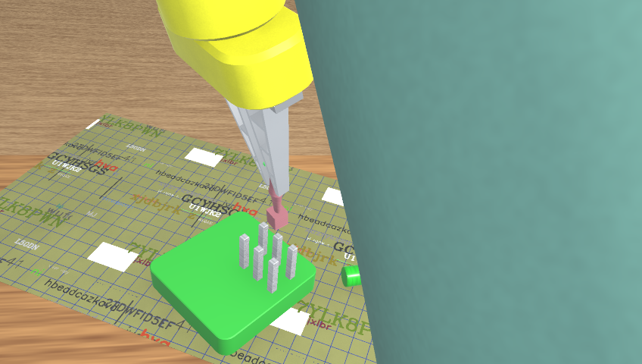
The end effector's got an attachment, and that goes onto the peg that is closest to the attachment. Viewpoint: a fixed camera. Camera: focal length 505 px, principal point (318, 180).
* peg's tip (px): (277, 235)
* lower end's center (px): (277, 222)
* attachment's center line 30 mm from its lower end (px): (276, 197)
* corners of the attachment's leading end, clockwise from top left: (266, 221), (280, 214), (288, 223), (275, 231)
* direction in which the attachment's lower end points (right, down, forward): [-0.02, 0.72, 0.69]
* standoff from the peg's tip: 17 mm
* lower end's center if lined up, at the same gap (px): (278, 221)
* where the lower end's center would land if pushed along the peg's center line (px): (276, 236)
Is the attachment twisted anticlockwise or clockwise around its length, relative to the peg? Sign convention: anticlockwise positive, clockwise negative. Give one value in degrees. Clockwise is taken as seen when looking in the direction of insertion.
-10
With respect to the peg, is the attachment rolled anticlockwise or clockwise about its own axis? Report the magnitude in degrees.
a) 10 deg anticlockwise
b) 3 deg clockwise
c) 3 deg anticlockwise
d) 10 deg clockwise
d
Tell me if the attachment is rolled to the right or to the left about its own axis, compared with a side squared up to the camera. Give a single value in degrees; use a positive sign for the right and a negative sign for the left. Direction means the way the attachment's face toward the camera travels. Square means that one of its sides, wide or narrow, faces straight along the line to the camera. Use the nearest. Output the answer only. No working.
30
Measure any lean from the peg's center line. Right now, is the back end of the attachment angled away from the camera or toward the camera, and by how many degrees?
Toward the camera, 5 degrees
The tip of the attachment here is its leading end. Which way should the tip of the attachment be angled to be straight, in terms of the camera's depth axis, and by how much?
Toward the camera, 5°
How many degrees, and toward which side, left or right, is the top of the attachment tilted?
5 degrees, left
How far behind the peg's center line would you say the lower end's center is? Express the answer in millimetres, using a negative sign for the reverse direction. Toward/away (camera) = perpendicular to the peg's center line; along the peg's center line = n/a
-1
